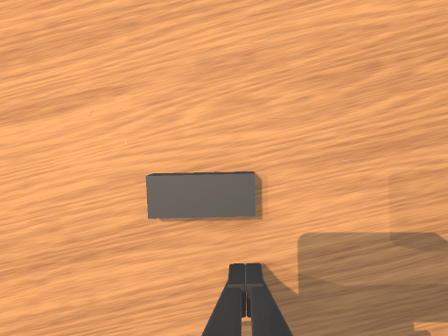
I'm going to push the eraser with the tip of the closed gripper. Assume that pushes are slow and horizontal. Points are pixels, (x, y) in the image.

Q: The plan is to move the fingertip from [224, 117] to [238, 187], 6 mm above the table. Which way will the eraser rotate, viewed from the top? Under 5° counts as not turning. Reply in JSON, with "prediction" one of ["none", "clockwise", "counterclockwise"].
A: {"prediction": "clockwise"}
